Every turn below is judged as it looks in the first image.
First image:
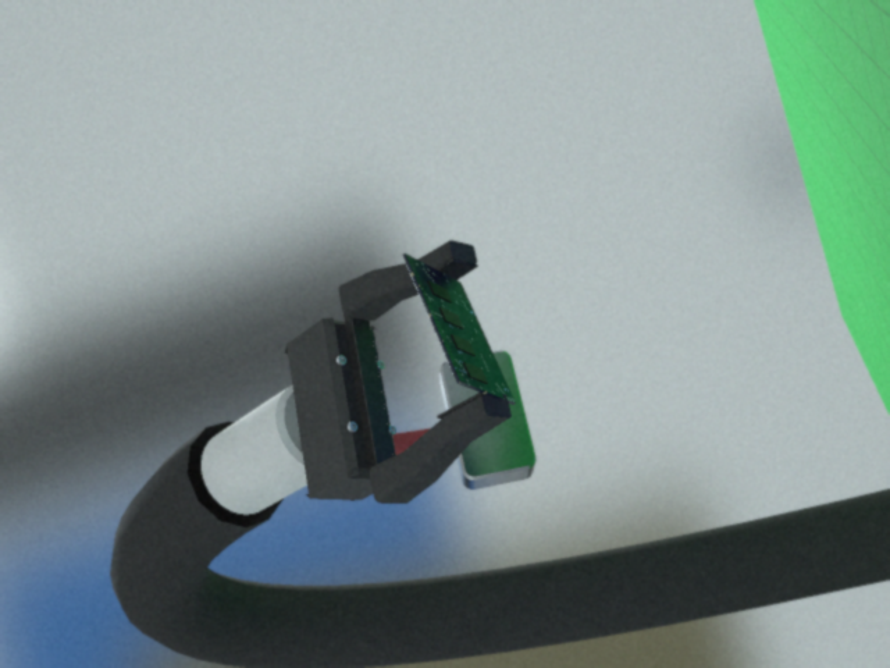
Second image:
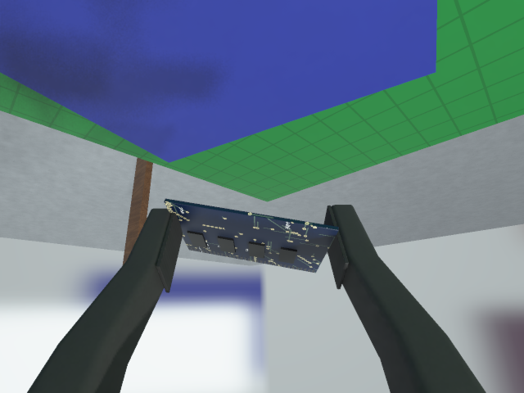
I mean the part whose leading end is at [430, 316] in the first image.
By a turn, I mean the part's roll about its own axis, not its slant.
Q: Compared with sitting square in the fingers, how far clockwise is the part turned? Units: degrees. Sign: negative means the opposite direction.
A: -12

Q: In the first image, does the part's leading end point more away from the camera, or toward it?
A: toward
